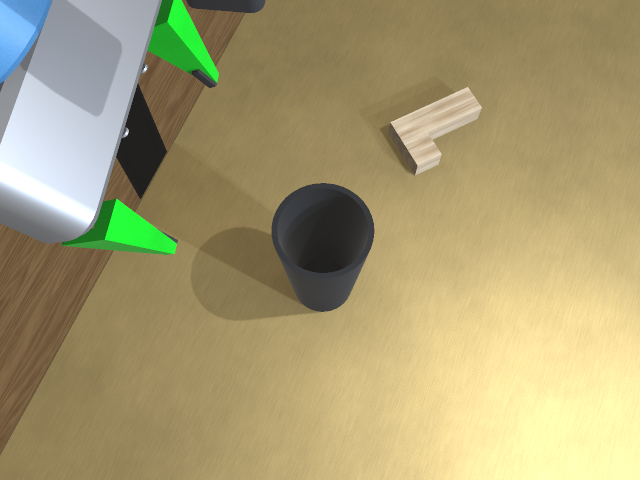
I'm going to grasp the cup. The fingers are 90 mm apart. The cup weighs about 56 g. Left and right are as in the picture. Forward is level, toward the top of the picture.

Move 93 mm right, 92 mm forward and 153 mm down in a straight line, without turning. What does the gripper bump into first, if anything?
The cup
